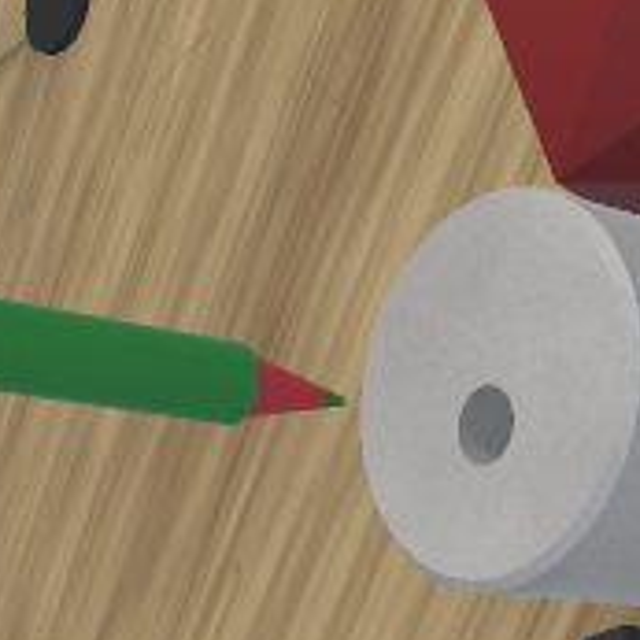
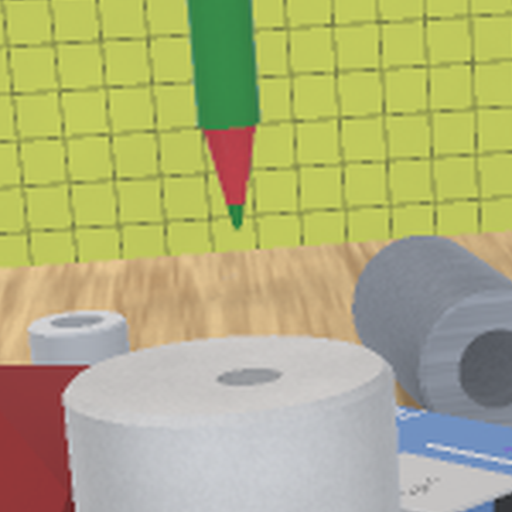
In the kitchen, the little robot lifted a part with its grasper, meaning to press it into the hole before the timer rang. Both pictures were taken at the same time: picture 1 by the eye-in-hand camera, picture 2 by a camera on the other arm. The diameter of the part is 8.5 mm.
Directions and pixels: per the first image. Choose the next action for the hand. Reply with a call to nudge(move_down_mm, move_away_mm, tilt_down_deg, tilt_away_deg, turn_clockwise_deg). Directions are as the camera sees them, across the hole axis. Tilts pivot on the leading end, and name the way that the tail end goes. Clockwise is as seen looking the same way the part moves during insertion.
nudge(0.0, 0.1, 0, 0, 0)
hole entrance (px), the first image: (485, 425)
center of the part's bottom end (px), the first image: (343, 401)
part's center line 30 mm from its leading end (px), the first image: (98, 361)
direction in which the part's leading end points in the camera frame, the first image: [0.77, 0.06, 0.63]
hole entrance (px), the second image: (249, 376)
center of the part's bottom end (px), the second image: (237, 229)
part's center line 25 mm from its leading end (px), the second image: (222, 40)
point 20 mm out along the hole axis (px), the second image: (237, 233)
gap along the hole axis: 20.5 mm
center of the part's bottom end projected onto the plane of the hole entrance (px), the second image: (249, 376)
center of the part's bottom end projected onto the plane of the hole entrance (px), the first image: (485, 425)
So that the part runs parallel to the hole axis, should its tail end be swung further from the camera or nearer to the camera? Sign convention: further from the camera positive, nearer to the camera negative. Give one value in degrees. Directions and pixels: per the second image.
0
